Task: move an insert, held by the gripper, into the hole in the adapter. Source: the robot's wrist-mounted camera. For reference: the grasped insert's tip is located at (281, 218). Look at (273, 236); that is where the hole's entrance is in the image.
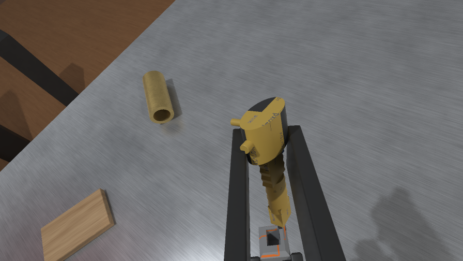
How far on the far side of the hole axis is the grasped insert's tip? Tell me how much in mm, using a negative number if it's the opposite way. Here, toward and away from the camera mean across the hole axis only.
+1.4
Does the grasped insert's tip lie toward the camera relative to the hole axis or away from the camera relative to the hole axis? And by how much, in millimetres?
away, 1.4 mm
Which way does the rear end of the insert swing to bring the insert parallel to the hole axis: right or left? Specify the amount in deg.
left, 1°
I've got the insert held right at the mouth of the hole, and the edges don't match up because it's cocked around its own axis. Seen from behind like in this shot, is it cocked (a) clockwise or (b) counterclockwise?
a
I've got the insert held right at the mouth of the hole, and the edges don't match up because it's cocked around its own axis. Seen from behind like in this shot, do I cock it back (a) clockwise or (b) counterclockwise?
b
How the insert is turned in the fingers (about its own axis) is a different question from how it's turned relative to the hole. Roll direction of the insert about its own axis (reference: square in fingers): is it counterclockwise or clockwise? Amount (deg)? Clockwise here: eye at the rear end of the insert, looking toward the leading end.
clockwise, 31°
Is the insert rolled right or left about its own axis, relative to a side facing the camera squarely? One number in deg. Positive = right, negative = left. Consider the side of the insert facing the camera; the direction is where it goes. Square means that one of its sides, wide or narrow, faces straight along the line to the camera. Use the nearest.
-32
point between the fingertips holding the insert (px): (266, 147)
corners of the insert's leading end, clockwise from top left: (279, 210), (290, 213), (283, 227), (271, 223)
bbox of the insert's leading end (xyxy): [271, 210, 290, 227]
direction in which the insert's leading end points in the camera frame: [0.21, 0.85, 0.48]
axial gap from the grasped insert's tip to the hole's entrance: 11.0 mm
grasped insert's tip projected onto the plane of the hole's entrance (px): (283, 232)
